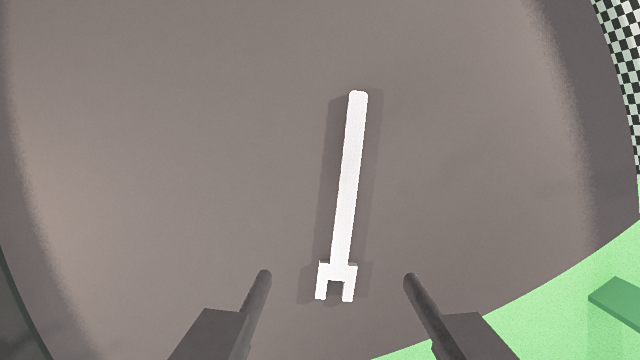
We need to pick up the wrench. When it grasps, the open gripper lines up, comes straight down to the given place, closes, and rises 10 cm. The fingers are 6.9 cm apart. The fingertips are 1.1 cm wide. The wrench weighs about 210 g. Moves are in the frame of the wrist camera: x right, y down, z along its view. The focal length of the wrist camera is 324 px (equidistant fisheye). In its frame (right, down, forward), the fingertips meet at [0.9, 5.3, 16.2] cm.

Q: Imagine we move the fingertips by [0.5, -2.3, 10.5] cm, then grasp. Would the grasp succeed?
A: Yes.

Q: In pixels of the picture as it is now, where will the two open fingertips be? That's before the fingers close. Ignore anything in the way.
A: [296, 214] and [378, 217]

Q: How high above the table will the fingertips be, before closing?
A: 0.5 cm

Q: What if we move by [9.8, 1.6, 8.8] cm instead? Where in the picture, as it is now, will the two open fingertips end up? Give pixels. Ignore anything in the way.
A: [409, 263] and [483, 260]

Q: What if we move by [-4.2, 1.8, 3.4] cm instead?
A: [216, 287] and [322, 294]

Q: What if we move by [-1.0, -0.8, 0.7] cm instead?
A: [256, 260] and [383, 264]

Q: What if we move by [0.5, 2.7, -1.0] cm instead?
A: [281, 333] and [413, 333]

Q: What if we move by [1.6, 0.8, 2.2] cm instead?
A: [304, 281] and [419, 282]

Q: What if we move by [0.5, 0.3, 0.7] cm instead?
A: [283, 280] and [409, 282]

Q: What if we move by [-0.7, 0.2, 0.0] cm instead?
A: [259, 281] and [390, 285]

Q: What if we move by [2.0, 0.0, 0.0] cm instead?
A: [309, 280] and [437, 280]
